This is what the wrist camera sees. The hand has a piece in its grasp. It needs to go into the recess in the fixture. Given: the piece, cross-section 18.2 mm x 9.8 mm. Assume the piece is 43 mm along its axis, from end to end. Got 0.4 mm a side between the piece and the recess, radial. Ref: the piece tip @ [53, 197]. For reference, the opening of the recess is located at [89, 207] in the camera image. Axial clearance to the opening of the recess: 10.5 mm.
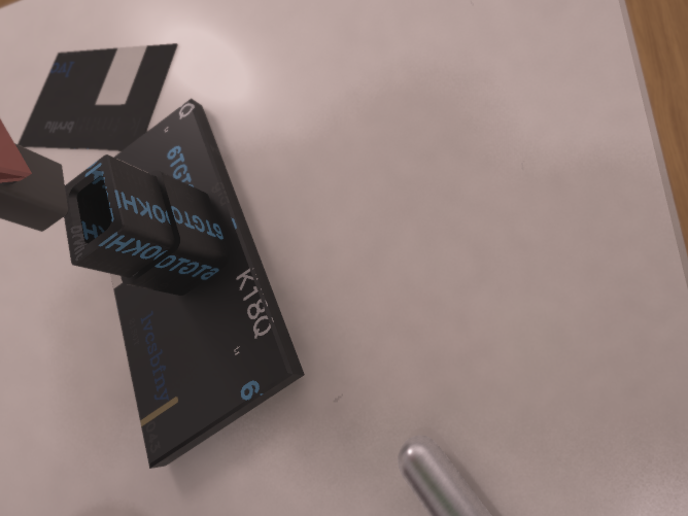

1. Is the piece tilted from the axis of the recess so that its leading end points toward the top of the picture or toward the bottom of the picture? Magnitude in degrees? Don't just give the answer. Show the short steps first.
Leading end at [53, 197]
10 mm back along its center line: [18, 184]
If it were straight, that would be at [17, 185]
The difference has a component of 1.7 px toward the top of the picture
At about 4.14 px/mm, that's 1.7 / 4.14 = 0.4 mm
Its back end leans asin(0.4 / 10) = 2° that way, so its leading end points toward the bottom of the picture
=> down, 2°
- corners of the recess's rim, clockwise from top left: [71, 192], [98, 172], [108, 223], [80, 244]
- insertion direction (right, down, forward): [0.38, 0.36, 0.85]
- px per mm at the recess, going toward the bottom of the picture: 3.6
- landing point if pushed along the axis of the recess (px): [87, 209]
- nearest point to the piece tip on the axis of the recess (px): [55, 195]
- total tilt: 2°
